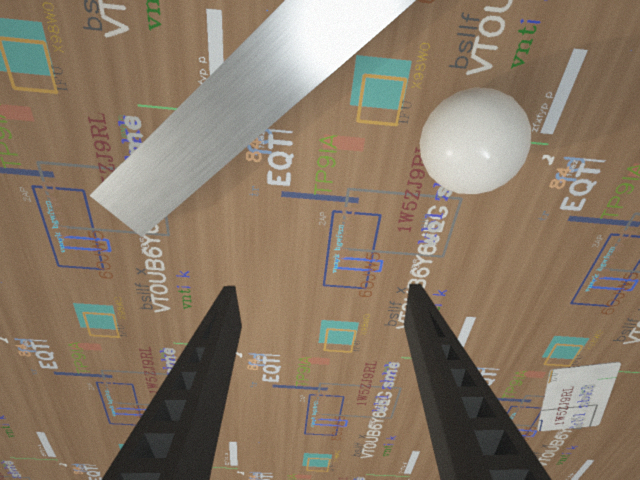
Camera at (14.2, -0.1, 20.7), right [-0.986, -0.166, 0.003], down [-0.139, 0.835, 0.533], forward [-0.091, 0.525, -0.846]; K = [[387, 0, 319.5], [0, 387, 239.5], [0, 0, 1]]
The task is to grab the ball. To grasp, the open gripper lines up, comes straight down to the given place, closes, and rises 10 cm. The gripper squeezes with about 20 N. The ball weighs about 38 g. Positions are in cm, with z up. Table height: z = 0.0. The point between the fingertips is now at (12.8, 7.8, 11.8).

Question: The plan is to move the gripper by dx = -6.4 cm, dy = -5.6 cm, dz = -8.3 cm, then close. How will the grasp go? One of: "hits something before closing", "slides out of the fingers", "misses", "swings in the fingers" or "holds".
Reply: slides out of the fingers

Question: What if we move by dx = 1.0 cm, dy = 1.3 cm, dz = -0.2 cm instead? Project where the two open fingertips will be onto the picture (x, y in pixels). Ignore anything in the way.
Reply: (206, 327) and (364, 325)

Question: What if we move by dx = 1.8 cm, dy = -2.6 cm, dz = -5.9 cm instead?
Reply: (222, 152) and (351, 150)

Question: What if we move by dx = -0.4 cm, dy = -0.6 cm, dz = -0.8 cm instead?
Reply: (257, 275) and (418, 273)

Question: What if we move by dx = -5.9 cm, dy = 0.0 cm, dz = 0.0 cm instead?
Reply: (424, 329) and (585, 327)
